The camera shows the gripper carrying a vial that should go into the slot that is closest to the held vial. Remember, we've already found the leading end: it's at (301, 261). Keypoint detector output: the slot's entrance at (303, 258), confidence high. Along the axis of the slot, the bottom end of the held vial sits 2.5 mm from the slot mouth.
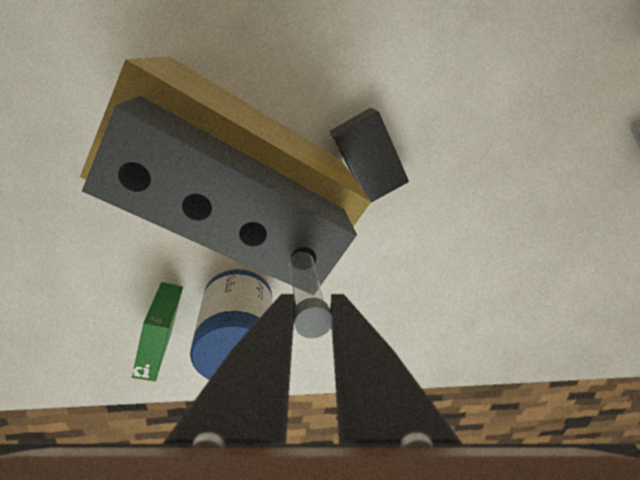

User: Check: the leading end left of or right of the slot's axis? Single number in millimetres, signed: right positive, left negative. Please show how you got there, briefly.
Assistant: Leading end at (301, 261), slot at (303, 258)
Gap along the axis ≈ 2.5 mm
Pushed straight in, it lands at (300, 258)
Its miss has a component of 2.9 px left
Scale that way ≈ 2.4 px/mm
Offset = 2.9 / 2.4 = 1.2 mm
Answer: -1.2
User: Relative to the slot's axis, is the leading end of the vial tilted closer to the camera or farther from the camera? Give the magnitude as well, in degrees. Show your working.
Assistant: Leading end at (301, 261)
30 mm back along its center line: (310, 305)
If it were straight, that would be at (309, 306)
The difference has a component of 1.2 px closer to the camera
At about 2.37 px/mm, that's 1.2 / 2.37 = 0.5 mm
Its tail end leans asin(0.5 / 30) = 1° that way, so its leading end points farther from the camera
Answer: 1° farther
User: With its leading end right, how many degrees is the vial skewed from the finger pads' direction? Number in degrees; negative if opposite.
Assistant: -7
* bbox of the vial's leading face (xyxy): [290, 251, 312, 271]
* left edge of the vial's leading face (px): (290, 263)
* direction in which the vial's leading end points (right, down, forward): [-0.13, -0.43, 0.90]
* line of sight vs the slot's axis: 30°
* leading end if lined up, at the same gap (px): (304, 261)
